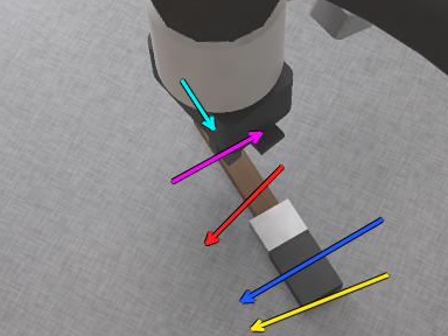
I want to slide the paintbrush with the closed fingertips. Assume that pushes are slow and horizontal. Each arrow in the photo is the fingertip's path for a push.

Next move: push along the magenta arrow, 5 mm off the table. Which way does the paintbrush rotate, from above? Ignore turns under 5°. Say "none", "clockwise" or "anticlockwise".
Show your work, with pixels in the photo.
The push goes from (173, 181) to (260, 133).
In the photo, it goes mostly right.
The center of mass is at (266, 210).
The push's line passes above the center of mass.
Pushing right, above the center of mass, turns it clockwise.
Answer: clockwise
